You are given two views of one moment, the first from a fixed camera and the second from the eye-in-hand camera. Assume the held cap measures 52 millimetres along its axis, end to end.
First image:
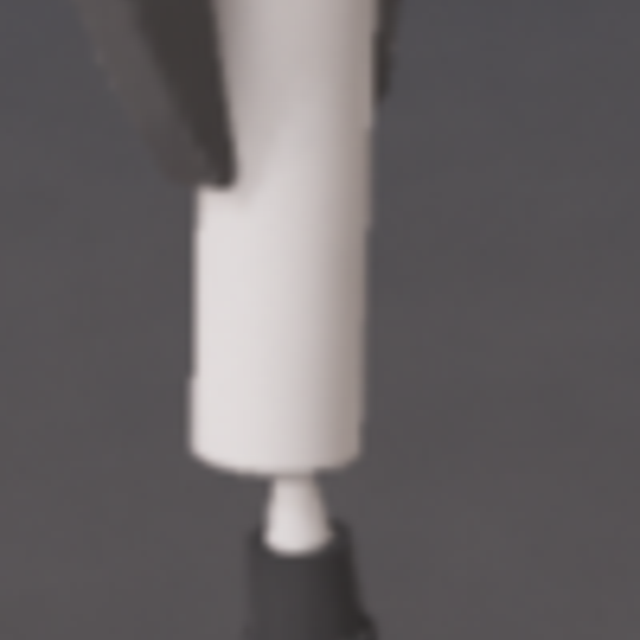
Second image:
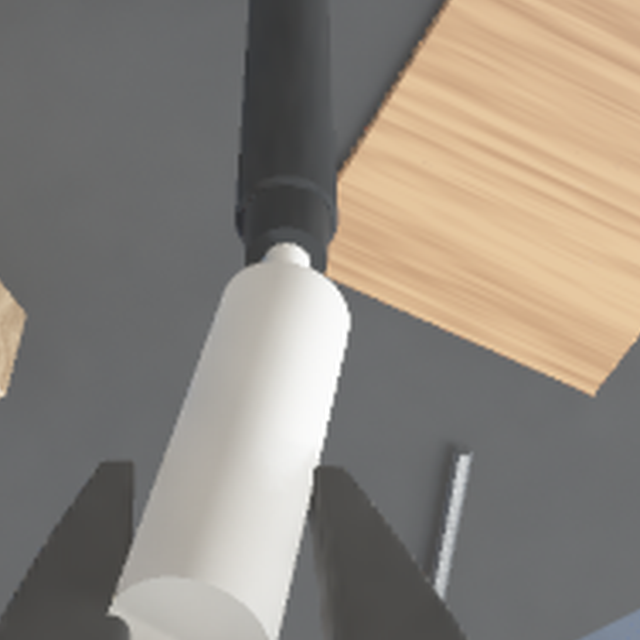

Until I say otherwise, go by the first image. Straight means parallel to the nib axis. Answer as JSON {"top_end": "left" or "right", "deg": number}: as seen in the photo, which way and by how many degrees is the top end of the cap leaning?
{"top_end": "right", "deg": 6}
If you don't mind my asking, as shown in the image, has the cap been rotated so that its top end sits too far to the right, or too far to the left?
Its top end sits 6° too far to the right.
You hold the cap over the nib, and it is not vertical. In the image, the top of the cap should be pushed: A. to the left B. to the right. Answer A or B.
A
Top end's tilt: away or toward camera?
away
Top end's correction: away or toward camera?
toward
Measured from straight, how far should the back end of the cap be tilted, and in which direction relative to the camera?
7°, toward the camera
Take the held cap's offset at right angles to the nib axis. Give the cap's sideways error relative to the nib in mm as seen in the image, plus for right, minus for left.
-1 mm
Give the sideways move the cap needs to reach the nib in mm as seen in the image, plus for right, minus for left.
+1 mm
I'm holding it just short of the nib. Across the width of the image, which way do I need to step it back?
To the right.
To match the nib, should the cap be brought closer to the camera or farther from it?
Closer
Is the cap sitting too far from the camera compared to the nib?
Yes
